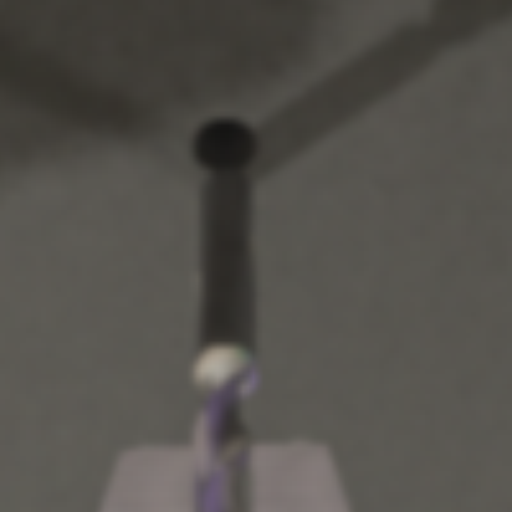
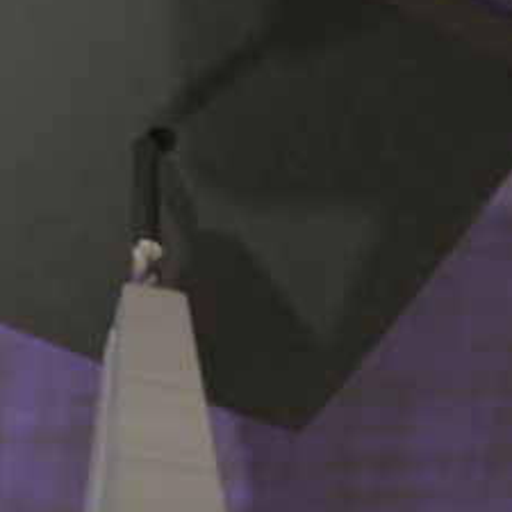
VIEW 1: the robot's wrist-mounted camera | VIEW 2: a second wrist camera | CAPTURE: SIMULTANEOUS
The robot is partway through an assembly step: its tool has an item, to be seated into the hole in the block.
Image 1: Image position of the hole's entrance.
(225, 146)
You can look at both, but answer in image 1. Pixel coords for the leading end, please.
(227, 191)
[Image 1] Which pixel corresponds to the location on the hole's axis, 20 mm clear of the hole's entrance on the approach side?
(228, 312)
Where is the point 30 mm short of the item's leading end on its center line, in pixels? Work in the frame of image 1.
(226, 431)
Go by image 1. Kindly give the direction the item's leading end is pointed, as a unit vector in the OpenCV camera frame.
[0.01, -0.45, 0.89]
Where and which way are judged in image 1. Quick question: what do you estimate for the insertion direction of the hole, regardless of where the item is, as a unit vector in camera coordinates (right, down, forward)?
[0.00, -0.51, 0.86]
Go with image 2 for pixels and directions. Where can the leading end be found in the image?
(146, 145)
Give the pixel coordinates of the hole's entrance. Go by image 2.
(161, 139)
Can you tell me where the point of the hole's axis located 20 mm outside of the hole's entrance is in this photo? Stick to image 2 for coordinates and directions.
(151, 224)
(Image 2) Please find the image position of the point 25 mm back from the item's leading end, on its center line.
(146, 259)
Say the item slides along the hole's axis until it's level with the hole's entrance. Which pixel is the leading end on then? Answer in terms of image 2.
(147, 136)
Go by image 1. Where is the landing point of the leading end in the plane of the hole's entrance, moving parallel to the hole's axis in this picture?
(226, 172)
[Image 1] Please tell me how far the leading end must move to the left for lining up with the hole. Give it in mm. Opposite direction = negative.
+0.1
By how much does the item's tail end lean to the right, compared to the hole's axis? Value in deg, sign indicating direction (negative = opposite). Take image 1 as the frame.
-1
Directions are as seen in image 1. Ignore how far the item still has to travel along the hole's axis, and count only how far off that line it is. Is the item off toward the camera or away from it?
away
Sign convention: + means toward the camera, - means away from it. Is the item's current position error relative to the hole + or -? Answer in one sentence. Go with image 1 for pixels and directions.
The error is -.
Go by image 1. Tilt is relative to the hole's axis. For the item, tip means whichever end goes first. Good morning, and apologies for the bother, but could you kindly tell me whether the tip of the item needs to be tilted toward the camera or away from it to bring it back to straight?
Toward
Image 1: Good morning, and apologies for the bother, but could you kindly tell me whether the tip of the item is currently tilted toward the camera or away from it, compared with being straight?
Away
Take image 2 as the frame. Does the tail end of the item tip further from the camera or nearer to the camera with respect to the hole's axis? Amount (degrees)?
0°
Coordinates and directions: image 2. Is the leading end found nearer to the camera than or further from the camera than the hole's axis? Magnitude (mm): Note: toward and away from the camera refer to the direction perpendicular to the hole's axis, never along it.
nearer, 0.2 mm
